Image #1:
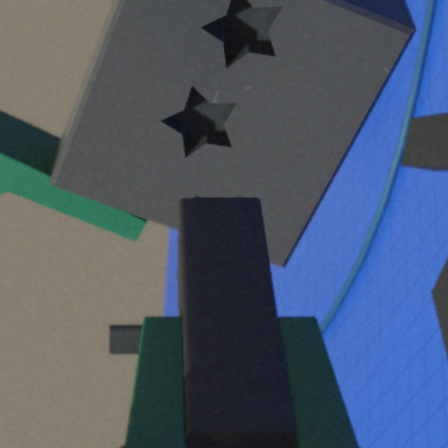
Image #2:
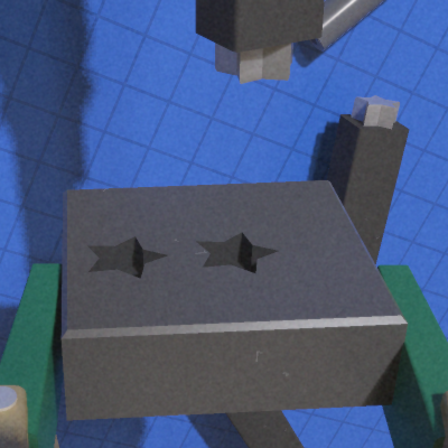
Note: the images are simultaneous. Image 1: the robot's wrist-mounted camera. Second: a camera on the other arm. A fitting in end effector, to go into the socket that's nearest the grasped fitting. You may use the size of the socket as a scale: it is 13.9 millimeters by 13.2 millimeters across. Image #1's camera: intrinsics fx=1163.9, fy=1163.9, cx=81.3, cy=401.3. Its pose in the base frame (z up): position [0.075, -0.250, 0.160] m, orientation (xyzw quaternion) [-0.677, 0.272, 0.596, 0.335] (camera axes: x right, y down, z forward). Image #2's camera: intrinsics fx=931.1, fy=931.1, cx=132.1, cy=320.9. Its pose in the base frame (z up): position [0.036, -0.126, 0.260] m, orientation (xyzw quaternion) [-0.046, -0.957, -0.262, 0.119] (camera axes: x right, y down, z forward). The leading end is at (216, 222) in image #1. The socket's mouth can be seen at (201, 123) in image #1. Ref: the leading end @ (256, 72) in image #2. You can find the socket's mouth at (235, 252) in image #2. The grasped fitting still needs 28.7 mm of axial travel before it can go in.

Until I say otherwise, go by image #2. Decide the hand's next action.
Turn the fitting 21° clockwise, as seen from its rear end. Shift the fitting 1.7 mm to the left and 4.1 mm nearer to the camera. Then push it straight in.
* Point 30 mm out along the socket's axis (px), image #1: (201, 205)
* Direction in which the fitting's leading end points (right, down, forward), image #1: [0.05, -0.61, 0.79]
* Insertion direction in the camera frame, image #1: [0.08, -0.62, 0.78]
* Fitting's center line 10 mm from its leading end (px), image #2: (258, 3)
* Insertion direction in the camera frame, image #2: [0.01, 0.83, 0.55]
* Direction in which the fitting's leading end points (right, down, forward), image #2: [0.04, 0.84, 0.53]
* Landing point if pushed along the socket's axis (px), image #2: (246, 241)
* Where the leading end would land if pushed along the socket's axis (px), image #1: (214, 142)
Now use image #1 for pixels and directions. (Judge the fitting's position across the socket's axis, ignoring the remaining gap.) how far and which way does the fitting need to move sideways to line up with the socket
2.4 mm left
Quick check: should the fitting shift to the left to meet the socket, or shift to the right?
It should shift to the left.
